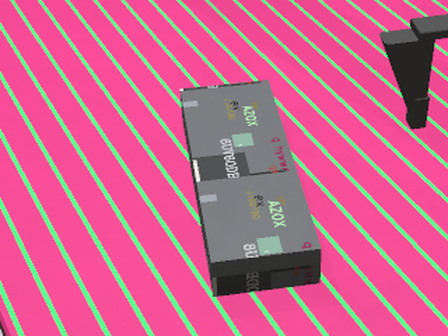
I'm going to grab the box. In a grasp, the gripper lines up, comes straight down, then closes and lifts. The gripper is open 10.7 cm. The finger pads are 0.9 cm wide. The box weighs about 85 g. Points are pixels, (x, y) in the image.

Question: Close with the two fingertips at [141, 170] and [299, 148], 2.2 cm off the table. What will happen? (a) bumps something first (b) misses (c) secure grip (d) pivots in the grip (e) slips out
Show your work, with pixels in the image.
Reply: Way in: clear.
The fingers overlap it by 0.7 cm from their tips.
Width at the pads: 6.4 cm
Once gripped, the pads press on it head-on.
Weight: about 85 g
Center of mass: [243, 177], 1.3 cm horizontally from the middle of where it's gripped
The pads can hold that.
Answer: c
